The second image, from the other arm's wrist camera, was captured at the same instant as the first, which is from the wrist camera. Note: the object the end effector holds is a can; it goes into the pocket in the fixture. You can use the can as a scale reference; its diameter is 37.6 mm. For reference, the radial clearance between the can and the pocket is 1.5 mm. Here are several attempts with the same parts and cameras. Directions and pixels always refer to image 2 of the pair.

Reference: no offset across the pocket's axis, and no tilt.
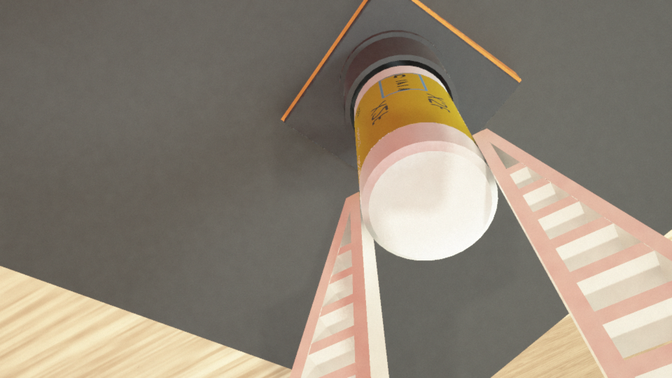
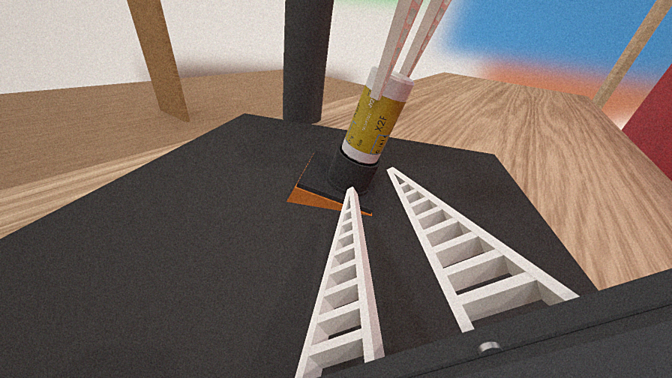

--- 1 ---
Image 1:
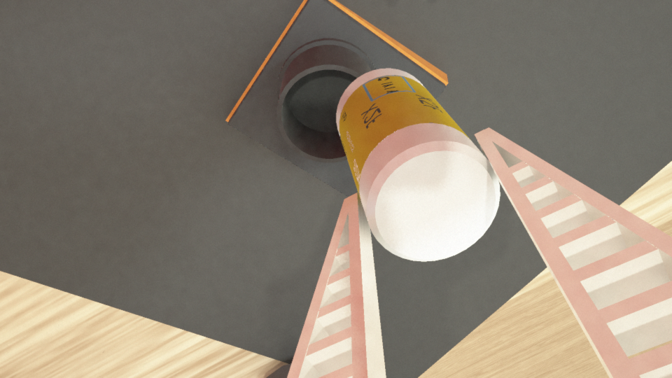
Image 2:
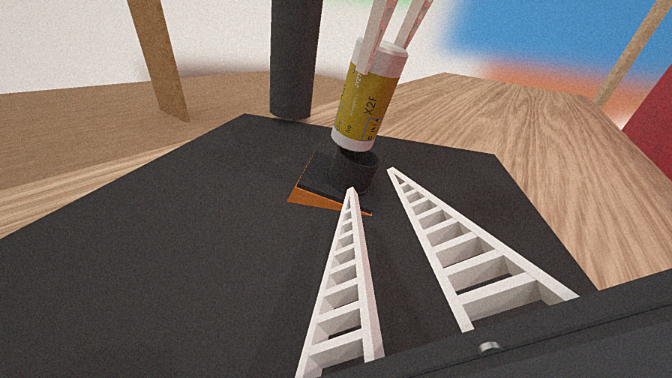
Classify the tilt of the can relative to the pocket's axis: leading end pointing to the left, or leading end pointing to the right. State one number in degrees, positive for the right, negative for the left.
+3
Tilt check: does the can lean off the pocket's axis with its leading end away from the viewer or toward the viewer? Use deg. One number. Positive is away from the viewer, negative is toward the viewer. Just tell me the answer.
+5
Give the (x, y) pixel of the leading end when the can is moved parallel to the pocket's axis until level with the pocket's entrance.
(344, 157)
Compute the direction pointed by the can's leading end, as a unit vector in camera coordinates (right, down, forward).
[-0.25, 0.73, 0.63]
